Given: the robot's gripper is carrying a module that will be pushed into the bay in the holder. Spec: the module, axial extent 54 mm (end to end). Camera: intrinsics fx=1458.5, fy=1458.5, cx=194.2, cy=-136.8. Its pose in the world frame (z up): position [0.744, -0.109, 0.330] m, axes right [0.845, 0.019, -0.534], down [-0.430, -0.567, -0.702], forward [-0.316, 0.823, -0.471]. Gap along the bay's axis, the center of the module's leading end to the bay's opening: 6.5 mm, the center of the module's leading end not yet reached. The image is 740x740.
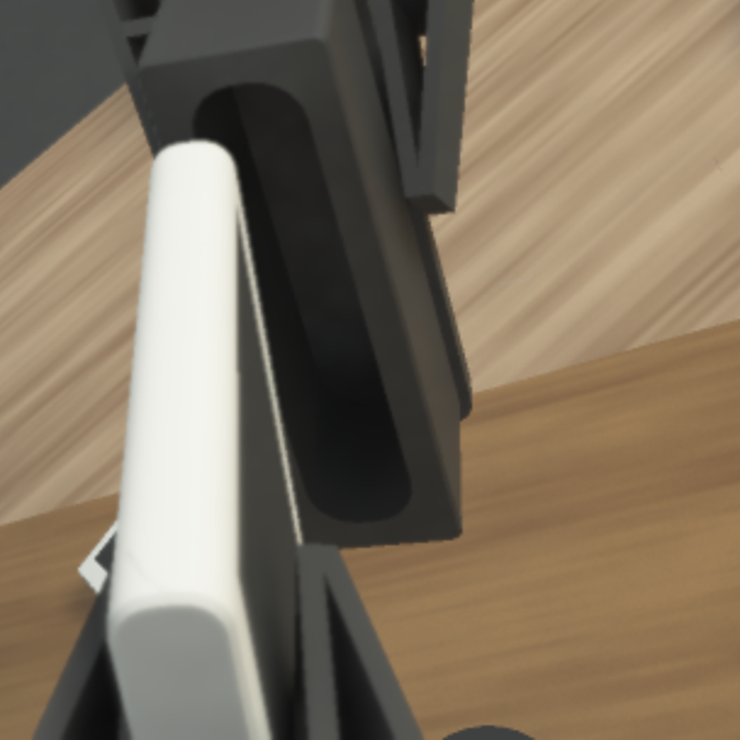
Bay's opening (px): (306, 316)
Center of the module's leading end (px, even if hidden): (230, 364)
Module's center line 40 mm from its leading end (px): (229, 712)
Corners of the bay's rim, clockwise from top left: (180, 94), (296, 75), (421, 516), (316, 525)
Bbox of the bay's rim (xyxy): [180, 75, 421, 525]
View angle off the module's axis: 39°
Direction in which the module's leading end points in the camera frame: [0.02, -0.34, 0.94]
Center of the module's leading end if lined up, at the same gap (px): (301, 358)
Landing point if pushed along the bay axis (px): (238, 322)
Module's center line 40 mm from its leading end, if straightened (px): (162, 719)
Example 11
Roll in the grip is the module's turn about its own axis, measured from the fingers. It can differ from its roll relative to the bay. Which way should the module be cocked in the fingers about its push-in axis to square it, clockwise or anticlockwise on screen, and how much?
clockwise, 9°
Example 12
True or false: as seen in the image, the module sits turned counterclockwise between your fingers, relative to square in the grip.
True
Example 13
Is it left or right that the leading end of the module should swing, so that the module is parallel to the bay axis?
Right
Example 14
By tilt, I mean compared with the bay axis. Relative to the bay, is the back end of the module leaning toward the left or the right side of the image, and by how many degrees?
Toward the right side, 7 degrees
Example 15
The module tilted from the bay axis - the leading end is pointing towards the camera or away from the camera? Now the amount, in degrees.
Away, 3°
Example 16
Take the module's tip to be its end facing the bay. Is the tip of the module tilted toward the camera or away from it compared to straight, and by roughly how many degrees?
Away from the camera, 3°
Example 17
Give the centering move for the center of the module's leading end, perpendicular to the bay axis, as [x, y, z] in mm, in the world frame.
[7.1, -0.6, -2.2]
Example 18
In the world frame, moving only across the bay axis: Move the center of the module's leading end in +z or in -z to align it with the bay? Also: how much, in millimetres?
-z, 2.2 mm
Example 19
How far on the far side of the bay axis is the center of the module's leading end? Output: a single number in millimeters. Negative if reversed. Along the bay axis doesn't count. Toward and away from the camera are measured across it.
2.5
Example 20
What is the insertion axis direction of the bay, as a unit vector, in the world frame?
[0.00, 0.97, -0.25]
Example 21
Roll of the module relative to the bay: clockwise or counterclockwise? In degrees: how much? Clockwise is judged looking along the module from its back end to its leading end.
Clockwise, 6°
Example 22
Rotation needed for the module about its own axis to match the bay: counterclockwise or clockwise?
Counterclockwise
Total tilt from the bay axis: 8°
